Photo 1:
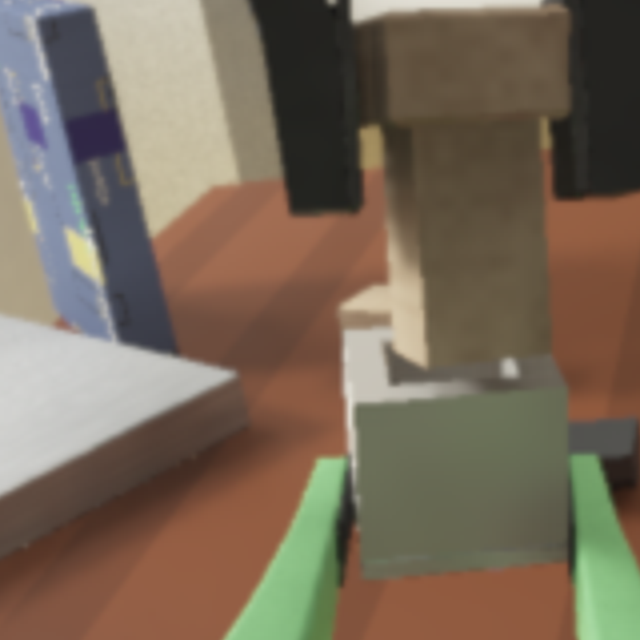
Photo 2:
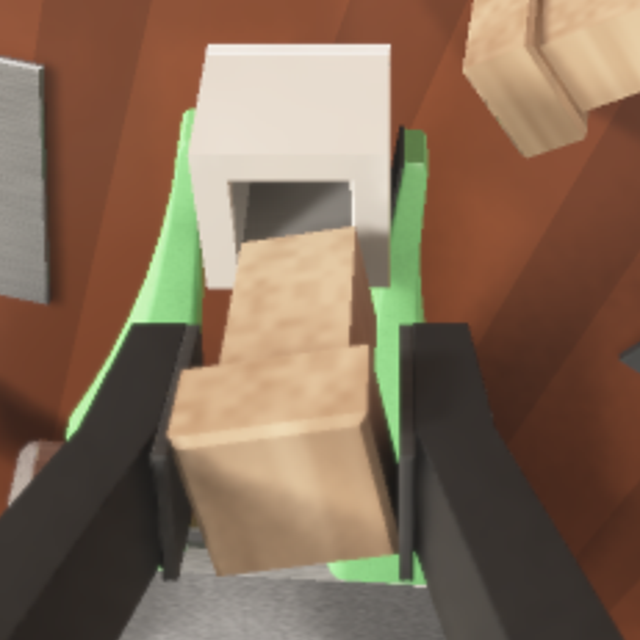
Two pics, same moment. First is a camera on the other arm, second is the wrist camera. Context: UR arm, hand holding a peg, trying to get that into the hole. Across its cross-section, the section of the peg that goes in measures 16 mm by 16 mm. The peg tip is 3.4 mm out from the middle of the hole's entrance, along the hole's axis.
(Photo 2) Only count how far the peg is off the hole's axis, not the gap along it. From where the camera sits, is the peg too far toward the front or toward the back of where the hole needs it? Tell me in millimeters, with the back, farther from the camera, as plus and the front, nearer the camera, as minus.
+7.5 mm
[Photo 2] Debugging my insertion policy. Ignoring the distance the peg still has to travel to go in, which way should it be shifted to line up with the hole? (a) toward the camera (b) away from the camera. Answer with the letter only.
a
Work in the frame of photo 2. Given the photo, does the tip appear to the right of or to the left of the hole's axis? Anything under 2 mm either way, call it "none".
Right
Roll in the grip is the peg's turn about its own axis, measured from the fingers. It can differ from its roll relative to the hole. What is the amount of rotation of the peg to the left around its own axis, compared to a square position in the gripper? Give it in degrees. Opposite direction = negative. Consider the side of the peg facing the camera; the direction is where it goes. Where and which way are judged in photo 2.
10
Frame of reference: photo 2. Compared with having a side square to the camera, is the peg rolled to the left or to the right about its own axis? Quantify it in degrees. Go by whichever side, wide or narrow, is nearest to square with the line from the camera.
Left, 17°
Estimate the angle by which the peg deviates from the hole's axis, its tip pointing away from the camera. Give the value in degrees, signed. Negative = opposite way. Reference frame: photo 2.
11
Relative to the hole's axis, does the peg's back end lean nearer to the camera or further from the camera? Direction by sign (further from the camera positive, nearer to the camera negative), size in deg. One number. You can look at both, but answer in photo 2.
-11
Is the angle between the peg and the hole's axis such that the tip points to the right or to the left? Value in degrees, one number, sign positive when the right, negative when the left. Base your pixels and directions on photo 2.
1
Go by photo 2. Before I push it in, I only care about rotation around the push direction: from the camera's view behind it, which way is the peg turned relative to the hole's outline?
Counterclockwise
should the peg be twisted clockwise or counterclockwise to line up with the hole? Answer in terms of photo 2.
clockwise
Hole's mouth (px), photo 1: (448, 357)
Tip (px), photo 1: (471, 352)
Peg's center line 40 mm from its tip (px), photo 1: (453, 28)
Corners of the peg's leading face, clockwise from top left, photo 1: (394, 350), (512, 337), (553, 354), (426, 368)
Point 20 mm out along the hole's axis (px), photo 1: (443, 209)
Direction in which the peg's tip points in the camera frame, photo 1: [0.05, 0.99, 0.11]
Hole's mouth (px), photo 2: (293, 224)
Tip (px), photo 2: (310, 280)
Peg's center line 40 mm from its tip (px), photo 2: (289, 492)
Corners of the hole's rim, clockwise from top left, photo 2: (230, 183), (350, 183), (353, 264), (240, 264)
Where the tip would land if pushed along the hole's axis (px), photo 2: (311, 262)
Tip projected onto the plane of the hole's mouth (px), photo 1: (472, 377)
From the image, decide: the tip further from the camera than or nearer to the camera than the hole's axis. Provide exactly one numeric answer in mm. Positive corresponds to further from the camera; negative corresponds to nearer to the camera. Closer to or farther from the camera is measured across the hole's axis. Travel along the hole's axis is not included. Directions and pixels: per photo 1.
-7.5
